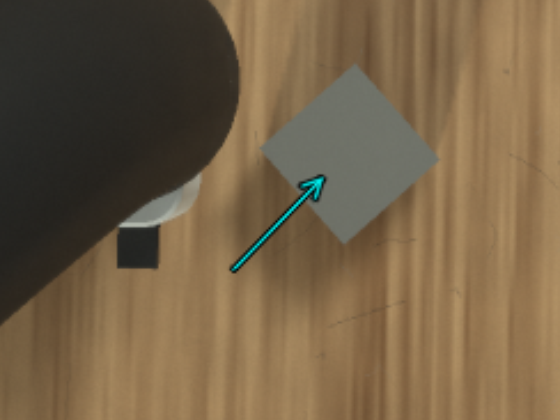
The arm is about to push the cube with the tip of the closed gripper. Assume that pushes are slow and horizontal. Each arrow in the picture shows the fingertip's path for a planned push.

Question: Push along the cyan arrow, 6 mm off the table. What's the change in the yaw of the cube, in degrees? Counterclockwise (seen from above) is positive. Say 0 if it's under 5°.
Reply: 0
